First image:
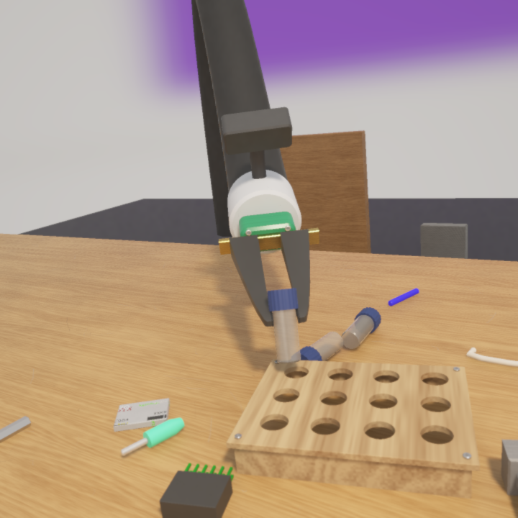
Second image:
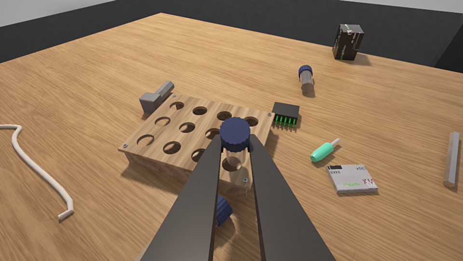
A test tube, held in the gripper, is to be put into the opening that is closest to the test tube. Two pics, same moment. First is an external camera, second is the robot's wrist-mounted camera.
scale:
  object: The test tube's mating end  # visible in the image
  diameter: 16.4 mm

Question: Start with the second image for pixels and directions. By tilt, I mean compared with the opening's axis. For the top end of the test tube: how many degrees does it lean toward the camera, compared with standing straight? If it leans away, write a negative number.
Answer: +18.9°
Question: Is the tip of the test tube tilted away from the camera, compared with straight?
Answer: Yes
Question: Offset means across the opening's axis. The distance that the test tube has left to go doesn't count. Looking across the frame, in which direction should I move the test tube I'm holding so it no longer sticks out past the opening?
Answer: To the left.
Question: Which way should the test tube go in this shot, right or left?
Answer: It should go left.
